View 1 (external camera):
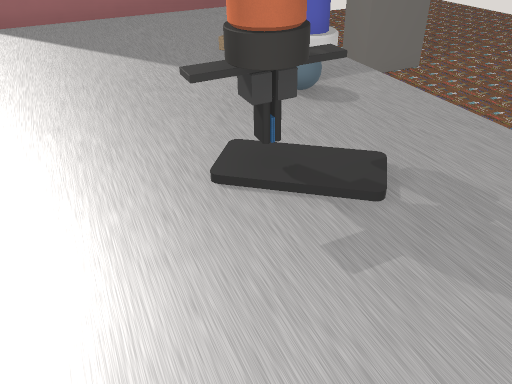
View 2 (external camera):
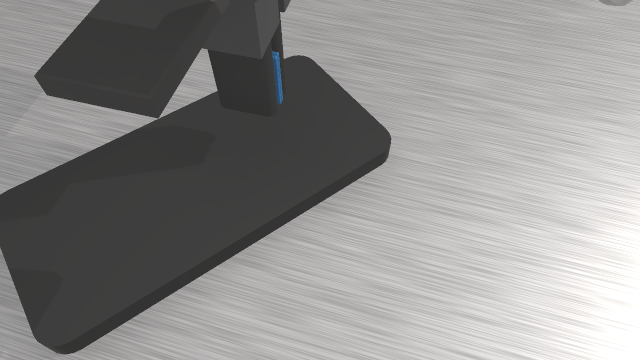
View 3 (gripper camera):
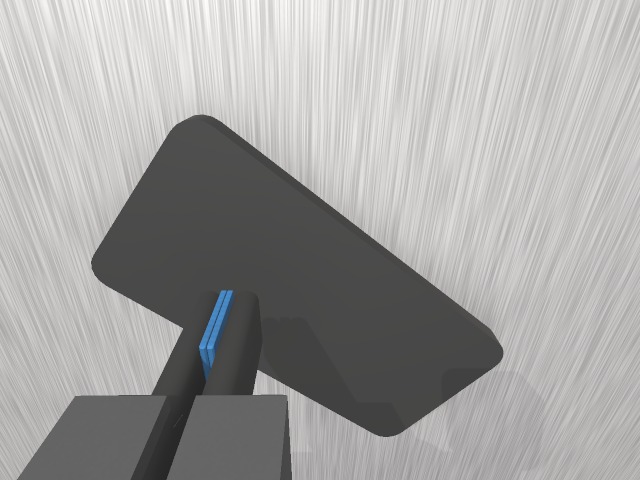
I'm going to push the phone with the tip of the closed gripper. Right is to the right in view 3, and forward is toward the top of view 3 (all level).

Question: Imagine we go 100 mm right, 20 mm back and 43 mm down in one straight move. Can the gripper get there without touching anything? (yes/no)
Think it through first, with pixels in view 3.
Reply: Path of the gripper's tip: [231, 320] to [494, 291]
Height above the table: 31 mm to -12 mm
After 57 mm, a finger hits the phone at [391, 277].
Answer: no
